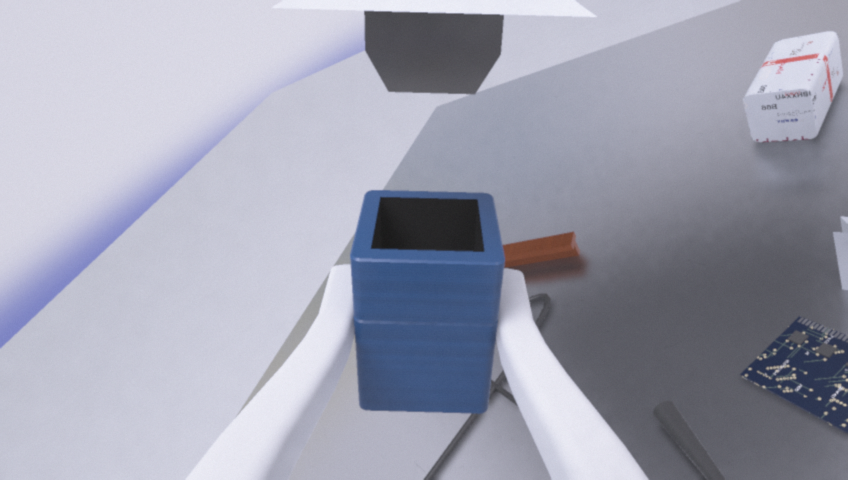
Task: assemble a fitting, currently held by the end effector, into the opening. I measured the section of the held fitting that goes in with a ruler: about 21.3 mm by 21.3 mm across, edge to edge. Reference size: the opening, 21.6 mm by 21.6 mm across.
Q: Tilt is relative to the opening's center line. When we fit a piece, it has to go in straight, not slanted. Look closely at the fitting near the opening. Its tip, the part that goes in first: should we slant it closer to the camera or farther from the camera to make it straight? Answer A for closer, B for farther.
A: B
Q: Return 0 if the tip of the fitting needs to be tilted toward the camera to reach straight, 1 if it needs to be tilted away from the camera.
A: 1
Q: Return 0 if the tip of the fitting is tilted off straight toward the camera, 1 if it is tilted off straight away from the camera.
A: 0
